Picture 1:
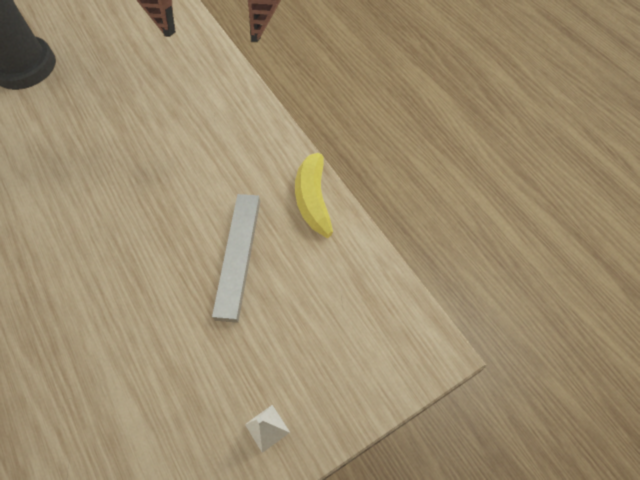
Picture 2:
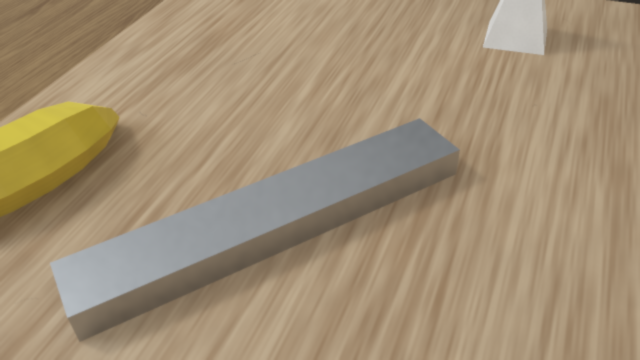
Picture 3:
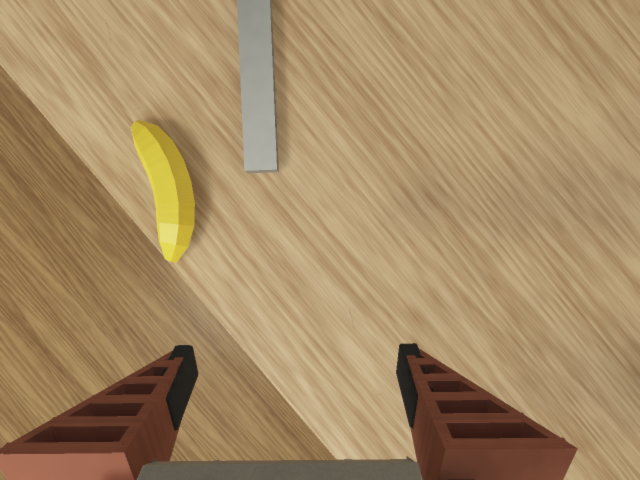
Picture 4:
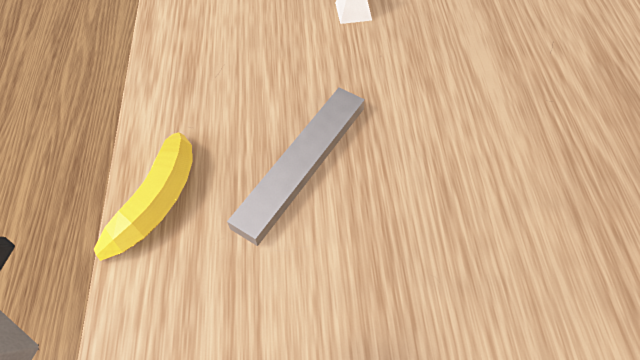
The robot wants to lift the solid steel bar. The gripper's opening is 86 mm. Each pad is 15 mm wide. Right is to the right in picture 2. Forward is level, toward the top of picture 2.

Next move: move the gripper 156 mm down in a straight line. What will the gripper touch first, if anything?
The table
